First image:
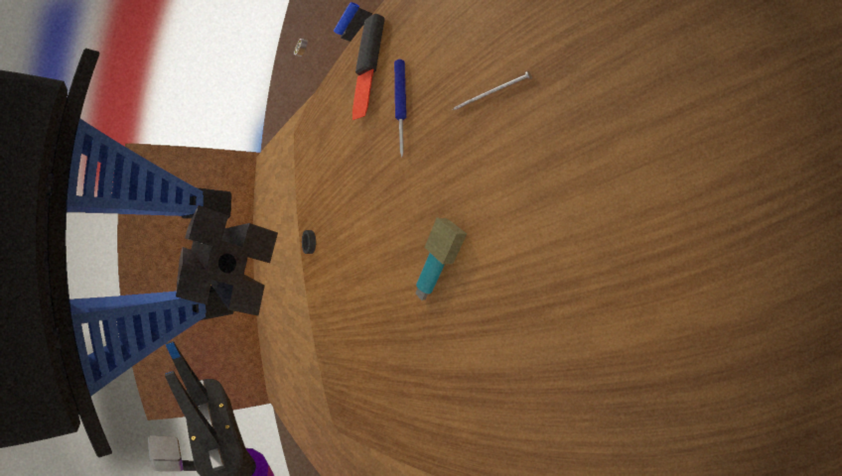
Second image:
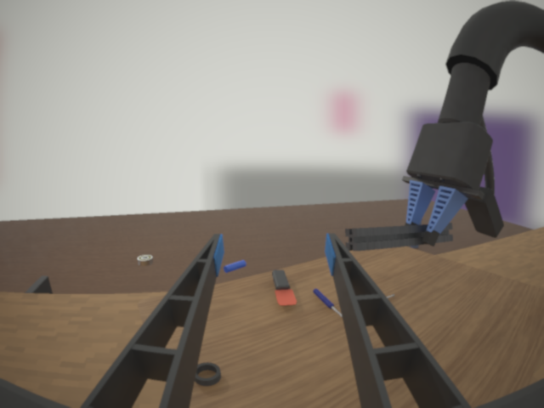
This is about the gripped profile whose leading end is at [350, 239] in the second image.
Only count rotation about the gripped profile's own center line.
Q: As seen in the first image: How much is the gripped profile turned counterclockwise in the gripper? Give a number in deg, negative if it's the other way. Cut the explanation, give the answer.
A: -17
